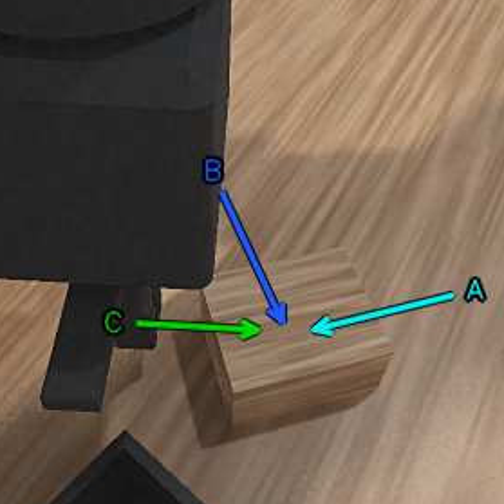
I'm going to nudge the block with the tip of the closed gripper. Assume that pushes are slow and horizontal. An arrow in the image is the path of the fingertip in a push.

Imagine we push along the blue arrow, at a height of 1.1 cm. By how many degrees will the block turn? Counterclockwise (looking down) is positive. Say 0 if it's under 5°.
0

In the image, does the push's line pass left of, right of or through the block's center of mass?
Through it

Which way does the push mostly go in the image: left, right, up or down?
down

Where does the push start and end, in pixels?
From [222, 193] to [282, 321]
